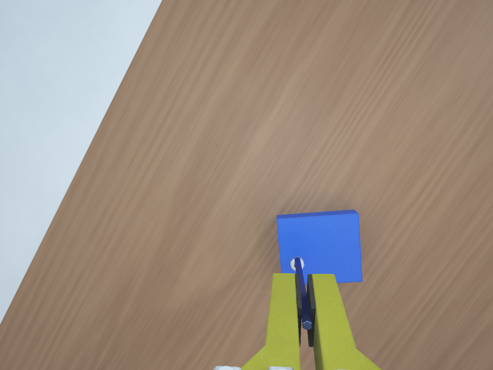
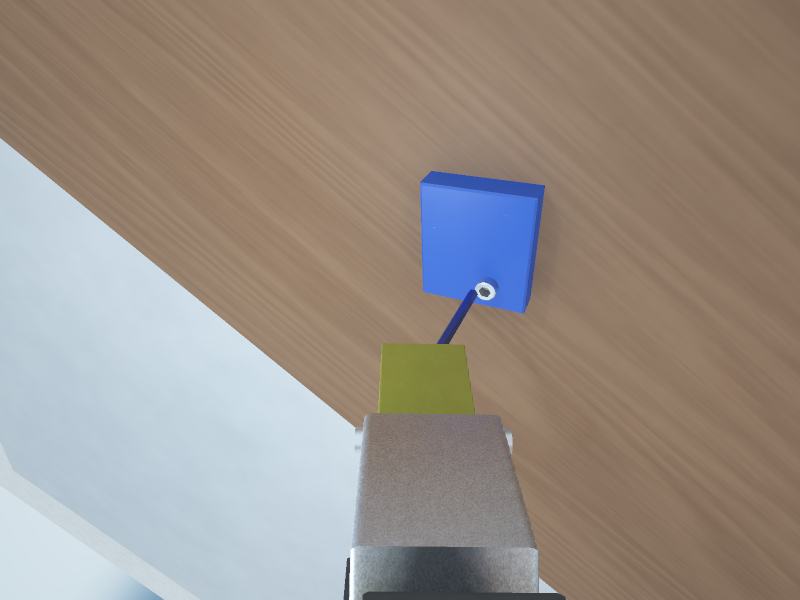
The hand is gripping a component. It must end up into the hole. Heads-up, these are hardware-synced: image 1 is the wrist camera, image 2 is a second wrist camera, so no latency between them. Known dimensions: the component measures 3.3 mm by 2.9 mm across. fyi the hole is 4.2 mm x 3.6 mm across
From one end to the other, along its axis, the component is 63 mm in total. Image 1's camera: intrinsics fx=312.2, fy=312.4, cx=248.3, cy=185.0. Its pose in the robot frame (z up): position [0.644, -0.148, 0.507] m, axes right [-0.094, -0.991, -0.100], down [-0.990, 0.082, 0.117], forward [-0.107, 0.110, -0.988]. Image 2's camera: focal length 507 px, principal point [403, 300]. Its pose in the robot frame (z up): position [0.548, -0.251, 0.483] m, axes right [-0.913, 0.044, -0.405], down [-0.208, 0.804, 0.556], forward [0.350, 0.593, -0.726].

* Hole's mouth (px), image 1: [297, 265]
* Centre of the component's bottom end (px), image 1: [297, 260]
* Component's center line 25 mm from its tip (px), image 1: [300, 279]
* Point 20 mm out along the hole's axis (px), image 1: [299, 281]
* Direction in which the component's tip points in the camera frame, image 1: [0.10, -0.09, 0.99]
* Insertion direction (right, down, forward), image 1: [0.10, -0.12, 0.99]
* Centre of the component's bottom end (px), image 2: [473, 292]
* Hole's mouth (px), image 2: [484, 292]
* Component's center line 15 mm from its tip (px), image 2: [457, 319]
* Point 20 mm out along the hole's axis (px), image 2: [465, 327]
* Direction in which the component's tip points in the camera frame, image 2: [0.43, -0.55, 0.72]
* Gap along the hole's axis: 1.9 mm
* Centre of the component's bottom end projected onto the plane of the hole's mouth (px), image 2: [475, 289]
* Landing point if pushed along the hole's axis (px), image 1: [297, 258]
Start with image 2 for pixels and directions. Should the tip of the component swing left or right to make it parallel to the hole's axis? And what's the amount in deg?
1° left
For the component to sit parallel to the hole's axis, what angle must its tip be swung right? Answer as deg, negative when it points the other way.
-1
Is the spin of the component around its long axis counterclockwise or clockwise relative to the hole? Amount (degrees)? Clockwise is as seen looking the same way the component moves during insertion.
Hard to tell from this view: somewhere between 10° clockwise and 19° counterclockwise. A closer look or another angle would help.
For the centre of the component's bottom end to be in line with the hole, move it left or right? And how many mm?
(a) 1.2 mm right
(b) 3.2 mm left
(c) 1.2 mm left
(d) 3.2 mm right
d
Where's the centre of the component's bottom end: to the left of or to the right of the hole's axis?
Left
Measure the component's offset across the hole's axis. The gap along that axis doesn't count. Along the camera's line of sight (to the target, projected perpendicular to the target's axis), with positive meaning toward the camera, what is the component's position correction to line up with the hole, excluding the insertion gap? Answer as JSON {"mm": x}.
{"mm": 1.1}
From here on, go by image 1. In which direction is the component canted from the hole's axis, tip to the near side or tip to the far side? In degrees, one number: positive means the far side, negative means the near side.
1
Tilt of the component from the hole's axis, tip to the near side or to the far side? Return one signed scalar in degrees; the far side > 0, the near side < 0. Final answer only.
1
